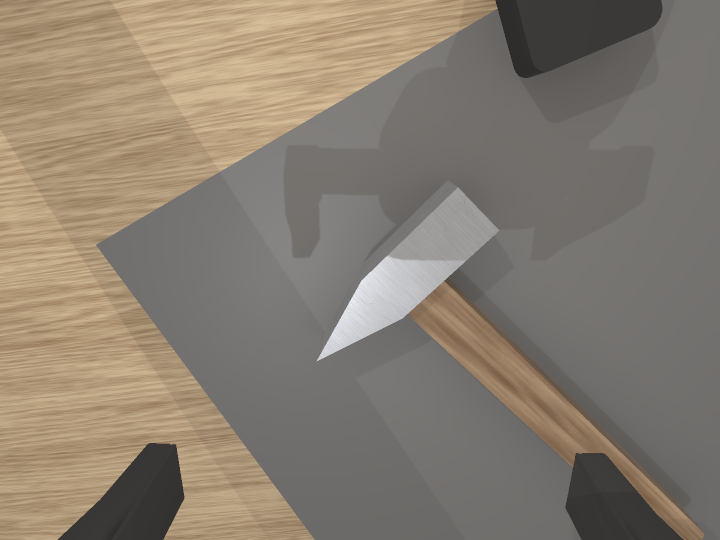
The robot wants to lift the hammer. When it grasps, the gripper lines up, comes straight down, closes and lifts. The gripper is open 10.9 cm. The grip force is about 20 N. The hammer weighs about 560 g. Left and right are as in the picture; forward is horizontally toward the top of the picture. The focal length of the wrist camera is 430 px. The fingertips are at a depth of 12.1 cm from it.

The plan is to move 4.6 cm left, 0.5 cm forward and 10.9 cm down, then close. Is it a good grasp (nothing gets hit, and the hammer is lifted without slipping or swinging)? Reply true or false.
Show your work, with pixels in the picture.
Open fingertips: [180, 304] and [389, 307]
Their height above the table: 1.2 cm
Way in: a finger hits the hammer at [392, 301].
Answer: false

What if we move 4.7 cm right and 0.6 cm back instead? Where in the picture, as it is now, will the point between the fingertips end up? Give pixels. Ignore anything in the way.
[539, 495]

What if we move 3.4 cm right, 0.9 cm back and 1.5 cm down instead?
[479, 463]
